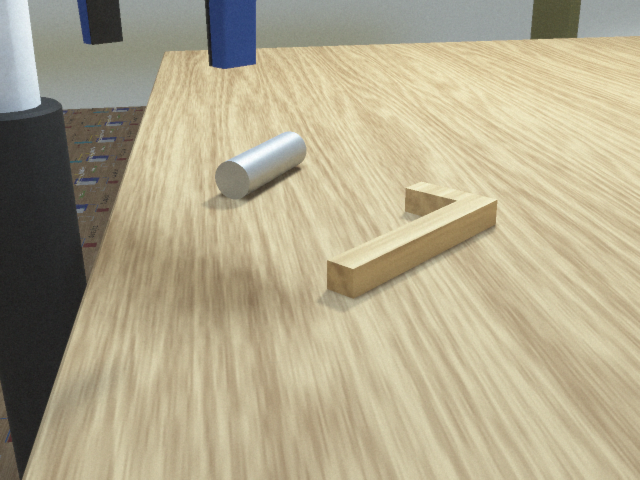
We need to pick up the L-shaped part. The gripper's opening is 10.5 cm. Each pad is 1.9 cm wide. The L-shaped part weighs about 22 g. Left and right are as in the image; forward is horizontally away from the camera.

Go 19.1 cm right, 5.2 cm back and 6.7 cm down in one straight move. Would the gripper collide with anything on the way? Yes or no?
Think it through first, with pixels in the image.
Path of the gripper's tip: [161, 52] to [563, 210]
Height above the table: 9.9 cm to 3.2 cm
Nothing is in the way.
Answer: No
